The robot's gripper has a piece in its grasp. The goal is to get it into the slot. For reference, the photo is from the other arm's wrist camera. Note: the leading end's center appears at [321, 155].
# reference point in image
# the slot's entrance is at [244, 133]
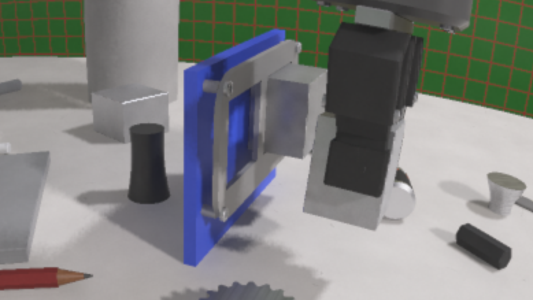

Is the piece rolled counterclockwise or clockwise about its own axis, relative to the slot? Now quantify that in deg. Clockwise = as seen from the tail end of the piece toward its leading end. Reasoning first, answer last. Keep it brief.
Across its leading end, its midline runs from [313, 200] to [328, 109]
Matched to the slot, that would run from [315, 198] to [327, 110]
So it's rolled about 8° clockwise
So: 8° clockwise

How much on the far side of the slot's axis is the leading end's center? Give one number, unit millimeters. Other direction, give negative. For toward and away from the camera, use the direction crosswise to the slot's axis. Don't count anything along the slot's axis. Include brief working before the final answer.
Leading end at [321, 155], slot at [244, 133]
Gap along the axis ≈ 38.0 mm
Pushed straight in, it lands at [231, 138]
Its miss has a component of 12.0 px closer to the camera
Scale that way ≈ 0.76 px/mm
Offset = 12.0 / 0.76 = 15.8 mm
So: -15.8

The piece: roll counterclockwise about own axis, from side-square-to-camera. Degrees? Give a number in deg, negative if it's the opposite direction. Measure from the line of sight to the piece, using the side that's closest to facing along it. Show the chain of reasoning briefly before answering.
Across its leading end, its midline runs from [313, 200] to [328, 109]
Square to the camera, that would run from [311, 201] to [330, 109]
So it's rolled about 13° counterclockwise
So: 13

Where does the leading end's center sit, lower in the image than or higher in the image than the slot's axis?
lower

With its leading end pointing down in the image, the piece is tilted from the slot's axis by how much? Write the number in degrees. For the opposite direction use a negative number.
-1

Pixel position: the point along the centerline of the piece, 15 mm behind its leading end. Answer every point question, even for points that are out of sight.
[358, 164]

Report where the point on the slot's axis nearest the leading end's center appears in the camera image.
[329, 149]

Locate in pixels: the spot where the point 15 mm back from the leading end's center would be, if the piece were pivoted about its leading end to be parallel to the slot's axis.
[358, 163]
